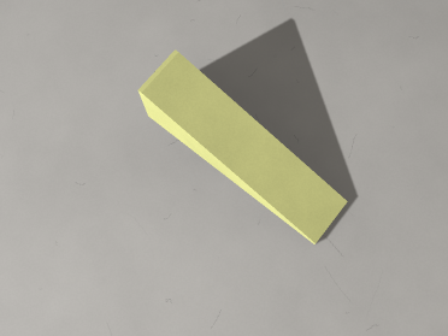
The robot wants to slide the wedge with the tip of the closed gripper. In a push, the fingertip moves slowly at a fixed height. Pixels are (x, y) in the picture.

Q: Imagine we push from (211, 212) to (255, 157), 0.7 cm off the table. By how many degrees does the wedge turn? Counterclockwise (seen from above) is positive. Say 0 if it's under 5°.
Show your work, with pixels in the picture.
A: In the picture, it goes mostly up.
The center of mass is at (222, 134).
The push's line passes right of the center of mass.
Pushing up, right of the center of mass, turns it counterclockwise.
Answer: 27
